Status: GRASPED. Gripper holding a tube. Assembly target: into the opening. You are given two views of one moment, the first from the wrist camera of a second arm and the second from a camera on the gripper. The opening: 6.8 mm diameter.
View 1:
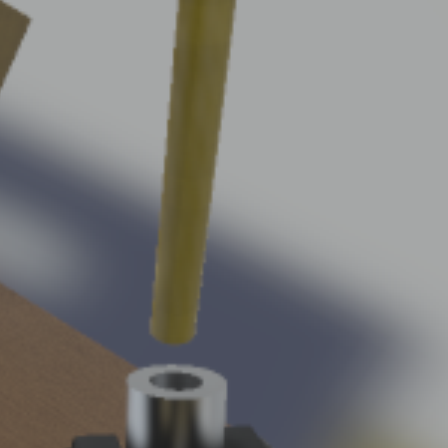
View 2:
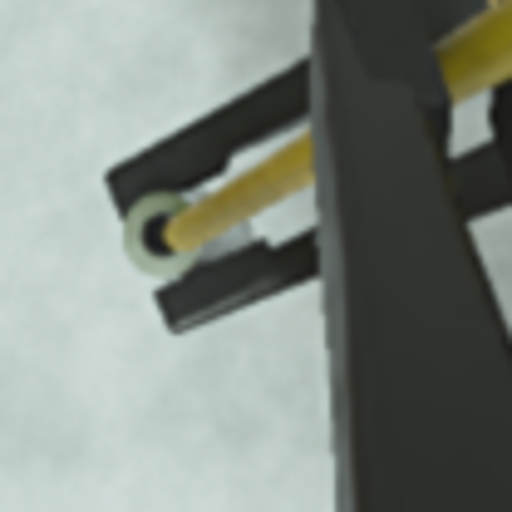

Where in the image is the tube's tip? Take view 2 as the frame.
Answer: (182, 233)

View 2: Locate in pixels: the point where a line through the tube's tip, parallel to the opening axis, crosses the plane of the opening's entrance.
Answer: (187, 234)

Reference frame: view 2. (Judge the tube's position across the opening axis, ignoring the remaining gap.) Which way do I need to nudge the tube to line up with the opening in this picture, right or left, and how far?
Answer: Left, 3.8 mm

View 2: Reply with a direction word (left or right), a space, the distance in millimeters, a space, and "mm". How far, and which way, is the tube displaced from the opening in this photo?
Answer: right 3.8 mm

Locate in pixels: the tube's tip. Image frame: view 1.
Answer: (172, 331)

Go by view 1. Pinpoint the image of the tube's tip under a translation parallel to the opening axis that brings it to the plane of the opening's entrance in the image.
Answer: (170, 391)

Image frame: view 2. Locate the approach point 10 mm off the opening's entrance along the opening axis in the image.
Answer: (154, 234)

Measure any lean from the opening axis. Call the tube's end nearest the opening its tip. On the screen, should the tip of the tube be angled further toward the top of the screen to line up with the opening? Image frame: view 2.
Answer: Yes

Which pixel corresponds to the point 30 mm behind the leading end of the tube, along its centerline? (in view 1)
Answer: (198, 82)

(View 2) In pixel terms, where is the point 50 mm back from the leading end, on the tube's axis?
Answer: (284, 172)

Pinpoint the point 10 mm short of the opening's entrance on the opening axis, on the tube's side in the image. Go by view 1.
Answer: (179, 304)

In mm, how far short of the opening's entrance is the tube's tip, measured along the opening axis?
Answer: 7.6 mm

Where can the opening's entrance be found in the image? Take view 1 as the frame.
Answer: (176, 381)

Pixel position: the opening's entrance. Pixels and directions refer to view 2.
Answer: (162, 235)

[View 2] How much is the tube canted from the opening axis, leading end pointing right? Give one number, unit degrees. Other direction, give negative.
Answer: -19
